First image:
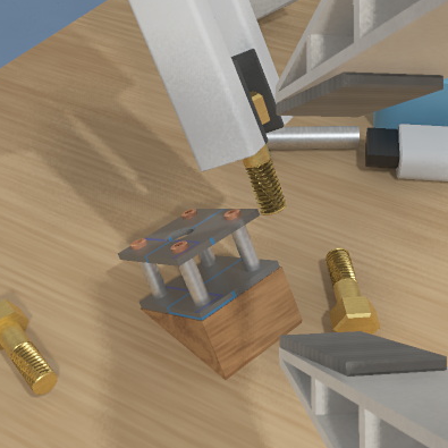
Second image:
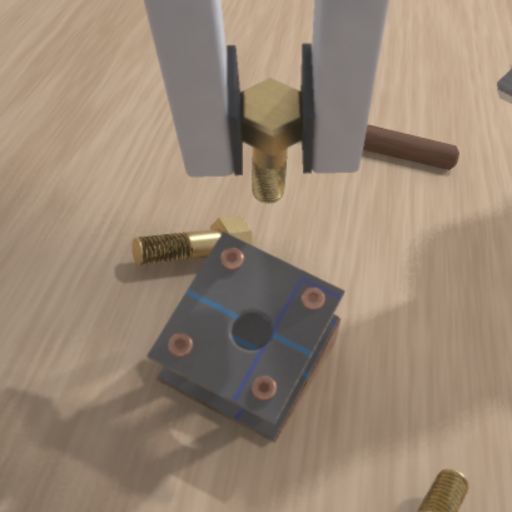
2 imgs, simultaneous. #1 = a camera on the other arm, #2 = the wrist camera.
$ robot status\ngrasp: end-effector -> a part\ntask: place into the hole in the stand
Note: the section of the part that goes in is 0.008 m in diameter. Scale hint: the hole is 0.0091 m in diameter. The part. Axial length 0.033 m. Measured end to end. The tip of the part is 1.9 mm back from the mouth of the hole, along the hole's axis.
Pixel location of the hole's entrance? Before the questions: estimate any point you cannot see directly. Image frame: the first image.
(179, 234)

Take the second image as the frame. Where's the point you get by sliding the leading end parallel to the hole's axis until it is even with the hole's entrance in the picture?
(268, 194)

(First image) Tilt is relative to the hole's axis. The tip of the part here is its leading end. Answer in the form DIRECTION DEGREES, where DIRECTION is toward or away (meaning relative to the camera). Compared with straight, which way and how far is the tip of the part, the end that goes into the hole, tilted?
away 3

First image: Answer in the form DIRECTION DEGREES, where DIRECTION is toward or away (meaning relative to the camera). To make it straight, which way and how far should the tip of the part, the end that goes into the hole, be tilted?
toward 3

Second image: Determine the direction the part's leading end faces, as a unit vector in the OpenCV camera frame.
[-0.05, 0.40, 0.91]

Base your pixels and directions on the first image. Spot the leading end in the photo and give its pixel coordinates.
(273, 209)

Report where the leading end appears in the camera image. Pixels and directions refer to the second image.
(268, 190)

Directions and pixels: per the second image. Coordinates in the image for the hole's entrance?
(251, 330)

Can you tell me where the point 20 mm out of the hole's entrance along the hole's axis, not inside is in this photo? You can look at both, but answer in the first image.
(154, 174)

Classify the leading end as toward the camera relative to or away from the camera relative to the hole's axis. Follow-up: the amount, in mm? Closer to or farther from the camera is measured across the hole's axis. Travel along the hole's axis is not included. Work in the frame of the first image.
20.0 mm toward

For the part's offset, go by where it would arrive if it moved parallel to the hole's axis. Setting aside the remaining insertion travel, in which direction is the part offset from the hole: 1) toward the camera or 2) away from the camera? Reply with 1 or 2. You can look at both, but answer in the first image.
1

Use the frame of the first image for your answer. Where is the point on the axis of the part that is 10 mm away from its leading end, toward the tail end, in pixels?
(262, 177)

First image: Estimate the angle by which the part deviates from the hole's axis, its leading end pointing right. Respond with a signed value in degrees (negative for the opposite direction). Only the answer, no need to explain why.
-2

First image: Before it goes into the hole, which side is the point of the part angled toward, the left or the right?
It's angled toward the left.

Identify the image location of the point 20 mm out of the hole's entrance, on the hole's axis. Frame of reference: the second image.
(249, 298)

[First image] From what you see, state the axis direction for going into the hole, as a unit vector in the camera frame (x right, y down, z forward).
[0.36, 0.89, 0.28]

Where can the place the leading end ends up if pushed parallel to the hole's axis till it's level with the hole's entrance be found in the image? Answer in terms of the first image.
(276, 216)
